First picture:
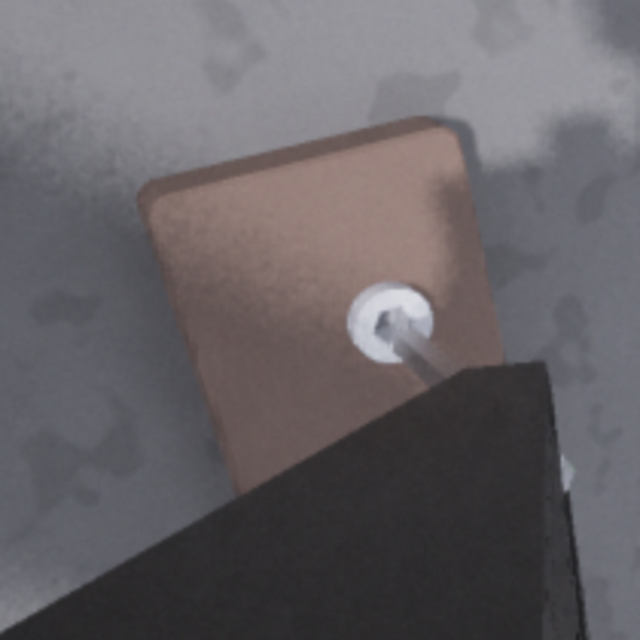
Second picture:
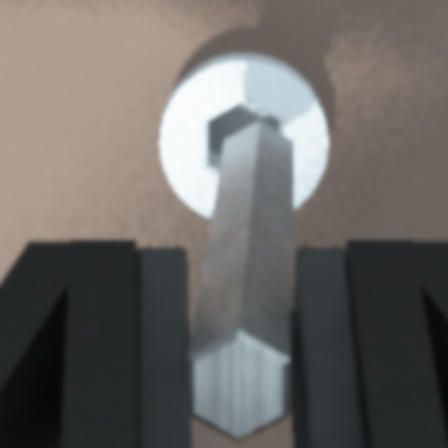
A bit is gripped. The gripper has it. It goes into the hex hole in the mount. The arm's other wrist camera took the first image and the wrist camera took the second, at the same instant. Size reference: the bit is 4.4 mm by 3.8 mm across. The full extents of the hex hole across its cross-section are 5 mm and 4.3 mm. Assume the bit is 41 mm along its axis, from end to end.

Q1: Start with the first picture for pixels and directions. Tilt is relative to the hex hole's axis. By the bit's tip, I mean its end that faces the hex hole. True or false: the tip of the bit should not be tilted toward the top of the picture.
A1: False

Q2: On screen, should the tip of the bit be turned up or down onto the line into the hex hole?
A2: up

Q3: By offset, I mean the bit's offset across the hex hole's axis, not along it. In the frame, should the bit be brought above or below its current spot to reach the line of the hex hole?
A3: Above

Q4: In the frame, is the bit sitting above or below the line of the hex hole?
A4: Below

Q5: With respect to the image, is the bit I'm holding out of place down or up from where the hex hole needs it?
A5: down
